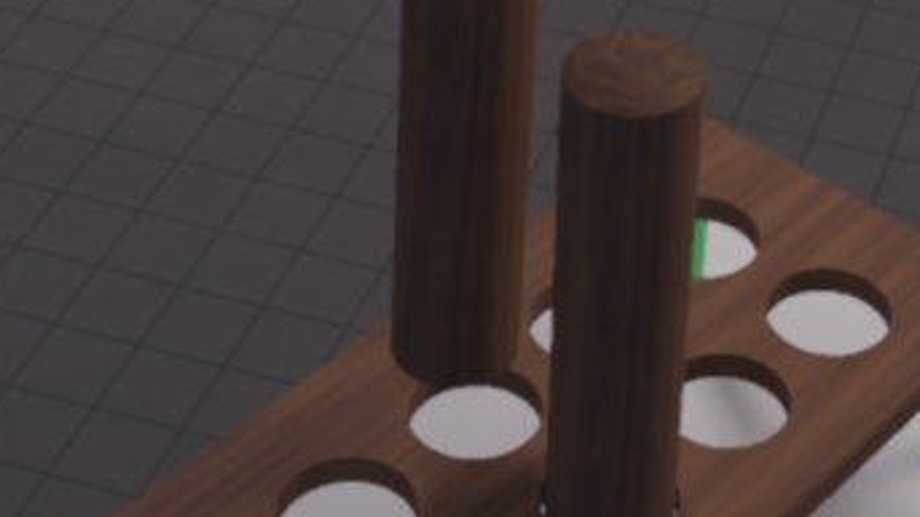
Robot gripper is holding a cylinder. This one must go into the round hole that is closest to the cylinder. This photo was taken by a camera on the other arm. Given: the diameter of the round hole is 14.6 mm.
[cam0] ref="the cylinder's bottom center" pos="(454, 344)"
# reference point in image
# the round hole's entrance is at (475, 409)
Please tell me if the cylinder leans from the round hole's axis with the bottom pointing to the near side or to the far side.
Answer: near side
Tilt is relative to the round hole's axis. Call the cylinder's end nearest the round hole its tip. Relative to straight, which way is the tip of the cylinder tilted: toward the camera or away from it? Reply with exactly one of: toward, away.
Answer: toward
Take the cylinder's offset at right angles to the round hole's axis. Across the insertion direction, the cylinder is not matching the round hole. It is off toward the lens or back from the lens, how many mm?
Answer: Back from the lens, 1.9 mm.
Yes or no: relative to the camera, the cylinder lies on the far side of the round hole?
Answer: Yes
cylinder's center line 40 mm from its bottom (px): (469, 36)
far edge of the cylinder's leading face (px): (455, 303)
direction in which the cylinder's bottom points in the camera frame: [-0.09, 0.88, 0.47]
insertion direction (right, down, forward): [-0.07, 0.86, 0.50]
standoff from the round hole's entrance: 7.6 mm
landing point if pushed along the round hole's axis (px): (454, 397)
